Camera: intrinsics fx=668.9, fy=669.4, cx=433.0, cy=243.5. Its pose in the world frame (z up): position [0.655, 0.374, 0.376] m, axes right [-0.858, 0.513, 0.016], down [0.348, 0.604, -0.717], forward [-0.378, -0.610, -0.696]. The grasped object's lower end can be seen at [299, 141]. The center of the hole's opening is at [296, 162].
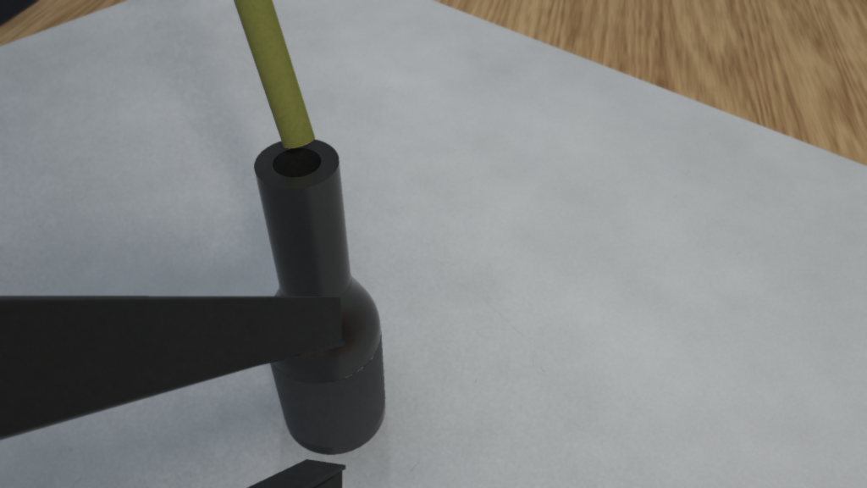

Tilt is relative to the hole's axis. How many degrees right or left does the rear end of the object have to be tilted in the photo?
9° right.
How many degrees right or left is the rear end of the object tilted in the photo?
9° left.
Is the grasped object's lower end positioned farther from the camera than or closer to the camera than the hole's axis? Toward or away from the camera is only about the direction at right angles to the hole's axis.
Farther
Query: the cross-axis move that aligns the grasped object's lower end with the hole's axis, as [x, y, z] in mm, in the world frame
[1.9, 2.7, 0.0]
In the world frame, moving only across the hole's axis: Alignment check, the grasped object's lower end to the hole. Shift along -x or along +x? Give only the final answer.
+x
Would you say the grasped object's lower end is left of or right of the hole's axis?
Right
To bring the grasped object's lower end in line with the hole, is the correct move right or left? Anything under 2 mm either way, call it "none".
none
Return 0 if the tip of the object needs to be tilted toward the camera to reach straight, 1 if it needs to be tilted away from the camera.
1
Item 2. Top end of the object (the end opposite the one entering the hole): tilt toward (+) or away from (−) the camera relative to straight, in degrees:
-17°
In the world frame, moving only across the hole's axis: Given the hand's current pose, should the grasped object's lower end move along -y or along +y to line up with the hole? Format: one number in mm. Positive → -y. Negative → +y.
-2.7
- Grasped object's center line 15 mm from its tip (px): [273, 61]
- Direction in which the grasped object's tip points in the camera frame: [0.20, 0.85, 0.49]
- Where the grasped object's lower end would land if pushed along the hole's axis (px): [300, 151]
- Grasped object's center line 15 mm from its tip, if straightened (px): [288, 68]
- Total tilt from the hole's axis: 19°
